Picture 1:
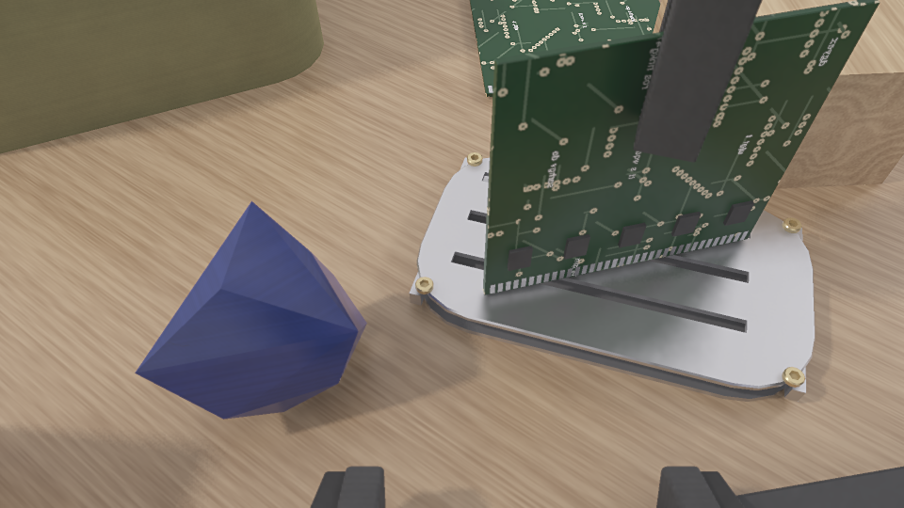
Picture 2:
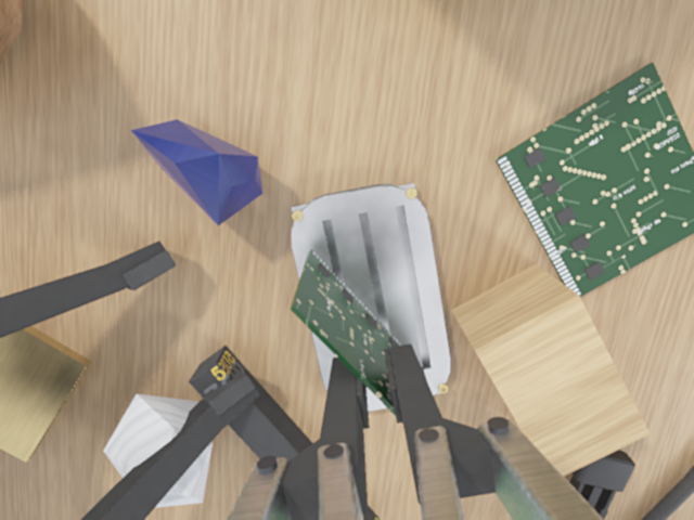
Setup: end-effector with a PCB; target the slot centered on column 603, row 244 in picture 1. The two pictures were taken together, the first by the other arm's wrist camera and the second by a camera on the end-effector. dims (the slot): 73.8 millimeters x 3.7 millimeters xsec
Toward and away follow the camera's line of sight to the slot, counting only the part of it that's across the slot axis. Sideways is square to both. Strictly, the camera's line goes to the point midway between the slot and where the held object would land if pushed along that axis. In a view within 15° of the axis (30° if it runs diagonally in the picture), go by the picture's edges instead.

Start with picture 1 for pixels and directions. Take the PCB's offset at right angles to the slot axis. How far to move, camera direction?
5.5 mm away from the camera.
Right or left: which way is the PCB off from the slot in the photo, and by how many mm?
Right, 5.1 mm
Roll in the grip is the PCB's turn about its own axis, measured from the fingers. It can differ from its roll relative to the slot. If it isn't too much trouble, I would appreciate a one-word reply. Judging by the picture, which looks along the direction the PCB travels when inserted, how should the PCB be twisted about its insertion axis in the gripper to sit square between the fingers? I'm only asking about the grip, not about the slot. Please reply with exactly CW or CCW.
CW
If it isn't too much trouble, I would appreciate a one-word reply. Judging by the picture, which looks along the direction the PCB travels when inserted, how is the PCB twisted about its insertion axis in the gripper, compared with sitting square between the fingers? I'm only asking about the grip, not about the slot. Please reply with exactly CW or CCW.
CCW
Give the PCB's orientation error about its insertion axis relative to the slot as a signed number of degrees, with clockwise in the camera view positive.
-31°
